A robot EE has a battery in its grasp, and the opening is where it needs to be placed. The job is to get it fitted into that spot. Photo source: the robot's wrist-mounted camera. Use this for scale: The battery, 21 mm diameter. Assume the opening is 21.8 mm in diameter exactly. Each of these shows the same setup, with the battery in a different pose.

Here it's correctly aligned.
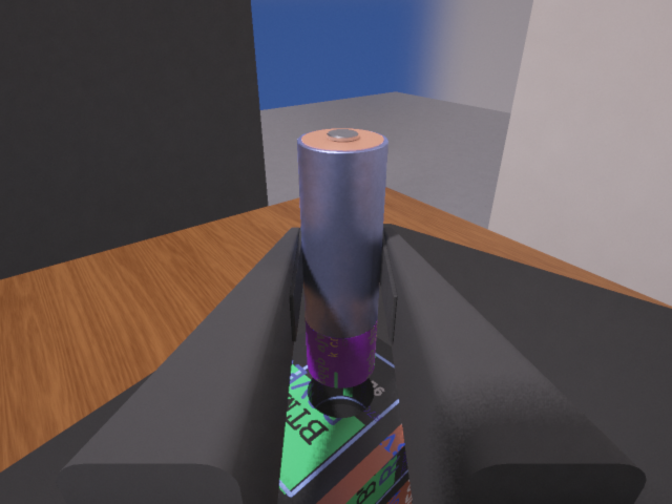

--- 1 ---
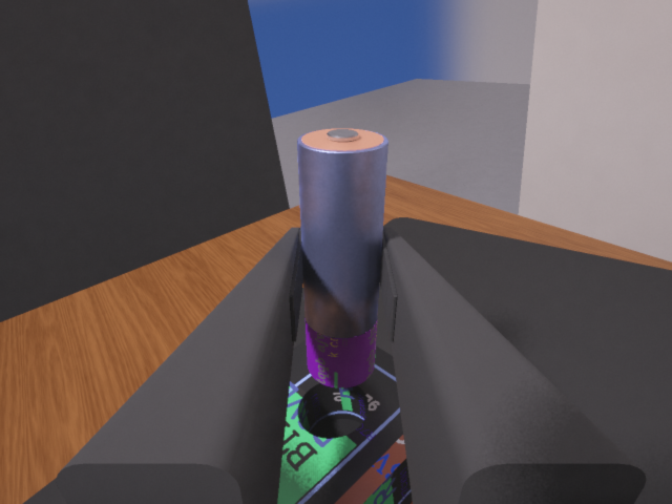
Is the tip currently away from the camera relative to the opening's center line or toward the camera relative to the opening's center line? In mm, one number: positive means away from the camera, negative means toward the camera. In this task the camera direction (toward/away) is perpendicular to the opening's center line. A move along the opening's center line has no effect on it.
8
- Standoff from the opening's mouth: 9 mm

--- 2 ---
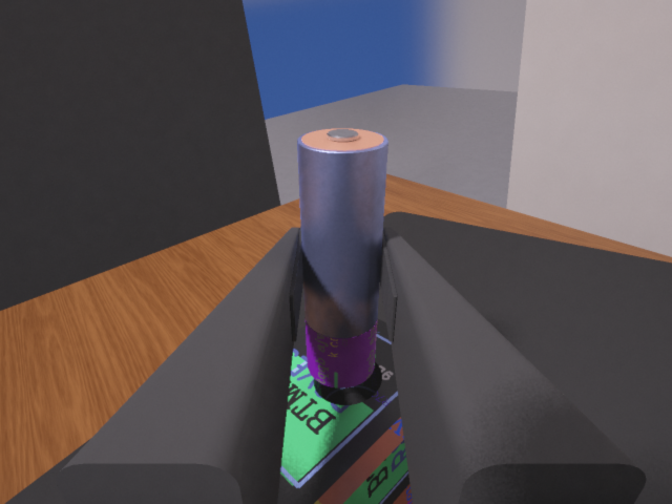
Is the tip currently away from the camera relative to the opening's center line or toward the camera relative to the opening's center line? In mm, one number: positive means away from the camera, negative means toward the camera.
1
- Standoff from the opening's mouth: 5 mm

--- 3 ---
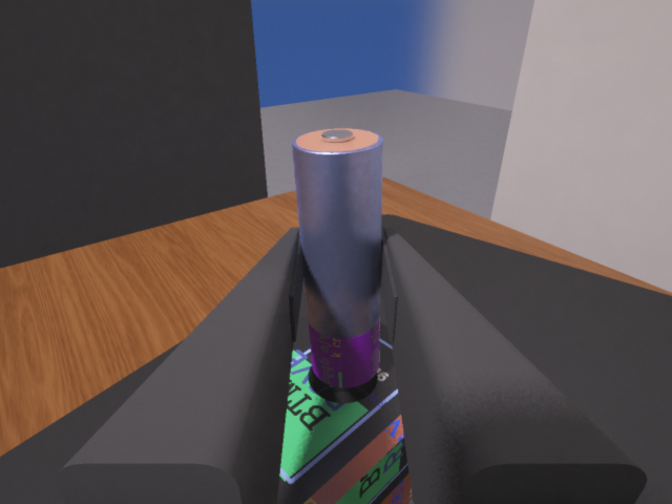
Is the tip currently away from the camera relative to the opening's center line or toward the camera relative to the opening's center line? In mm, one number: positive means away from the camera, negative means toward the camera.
2
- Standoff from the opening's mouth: 4 mm

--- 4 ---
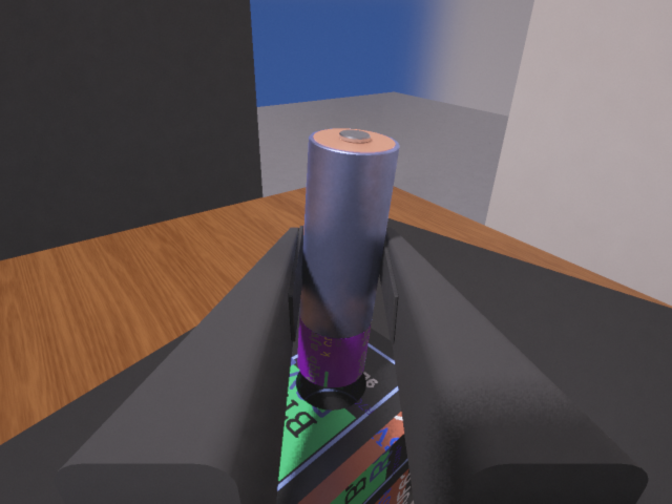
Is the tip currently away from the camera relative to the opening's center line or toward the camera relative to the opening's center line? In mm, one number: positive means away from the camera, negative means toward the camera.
4
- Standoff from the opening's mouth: 4 mm

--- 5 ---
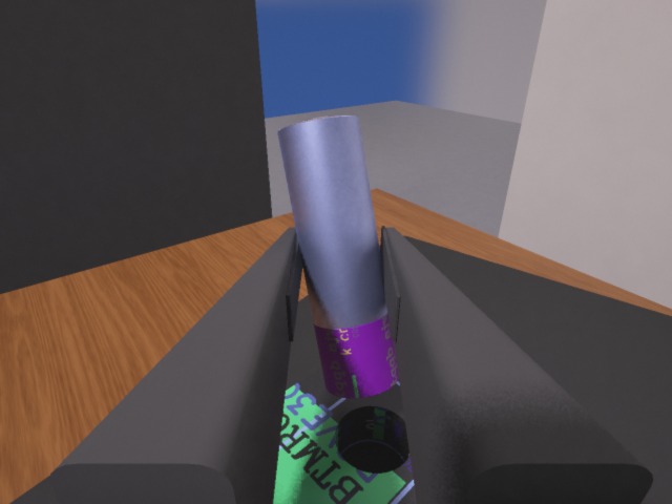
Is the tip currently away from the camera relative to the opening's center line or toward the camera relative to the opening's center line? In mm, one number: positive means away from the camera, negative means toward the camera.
7
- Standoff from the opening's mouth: 14 mm

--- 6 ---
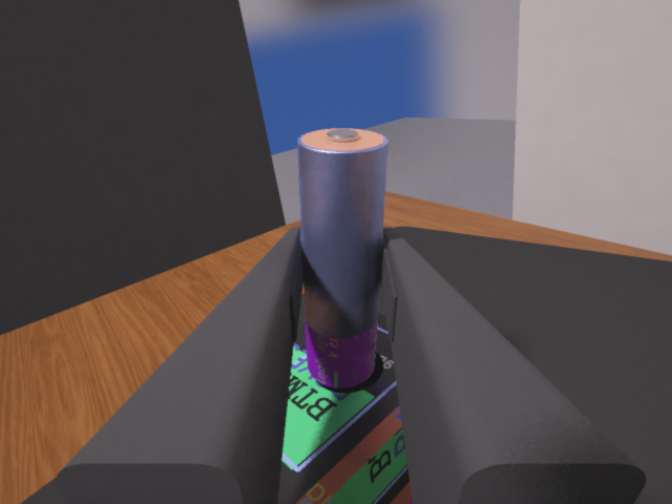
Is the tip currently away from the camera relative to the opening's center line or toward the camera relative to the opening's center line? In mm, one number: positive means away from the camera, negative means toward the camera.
1
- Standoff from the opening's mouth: 2 mm

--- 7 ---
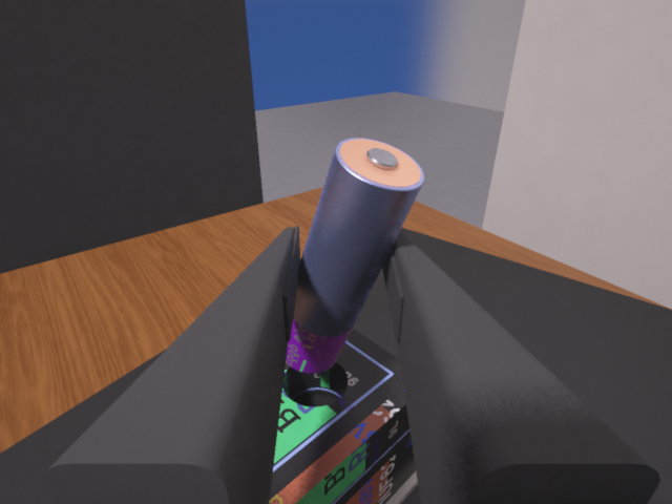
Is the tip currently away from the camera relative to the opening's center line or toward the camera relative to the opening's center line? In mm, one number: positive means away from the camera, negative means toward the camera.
4
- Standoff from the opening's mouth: 12 mm
